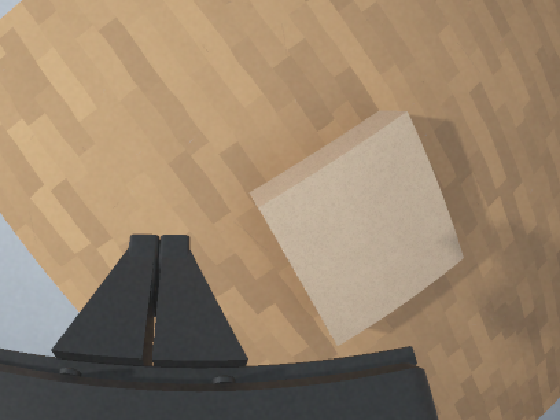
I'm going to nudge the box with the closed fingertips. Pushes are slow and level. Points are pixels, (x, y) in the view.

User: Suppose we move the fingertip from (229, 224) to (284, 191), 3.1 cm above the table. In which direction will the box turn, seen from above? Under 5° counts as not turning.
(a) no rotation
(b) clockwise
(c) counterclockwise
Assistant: b
